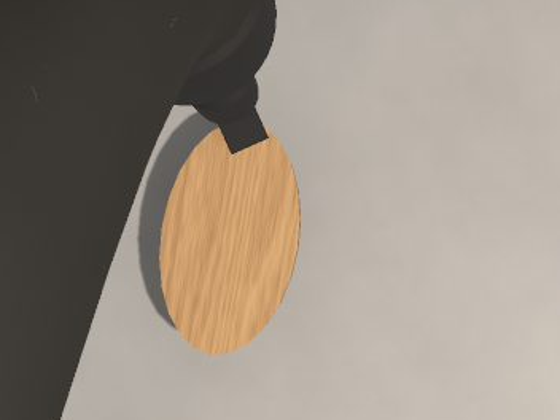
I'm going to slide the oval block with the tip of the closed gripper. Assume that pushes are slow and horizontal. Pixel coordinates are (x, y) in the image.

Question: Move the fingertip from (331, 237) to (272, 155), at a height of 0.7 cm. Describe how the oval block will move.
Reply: It slides, and turns counterclockwise by about 15° (seen from above).
